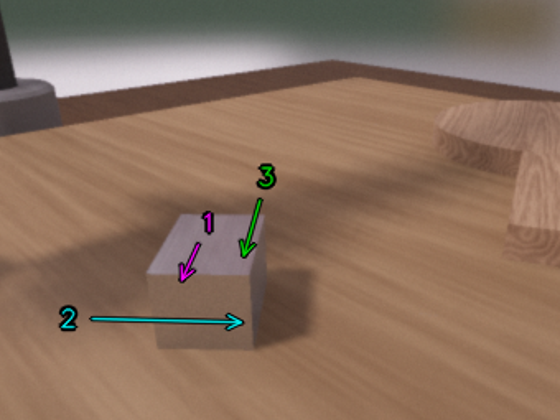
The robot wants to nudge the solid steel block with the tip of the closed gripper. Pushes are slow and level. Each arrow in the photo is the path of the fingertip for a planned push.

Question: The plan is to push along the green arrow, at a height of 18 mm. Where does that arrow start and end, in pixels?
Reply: From (260, 199) to (244, 255)

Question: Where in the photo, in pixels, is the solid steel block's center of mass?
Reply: (214, 277)

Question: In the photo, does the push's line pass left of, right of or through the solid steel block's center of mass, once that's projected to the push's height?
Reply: Right of it

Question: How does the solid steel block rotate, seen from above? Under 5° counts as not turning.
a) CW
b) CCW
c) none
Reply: a
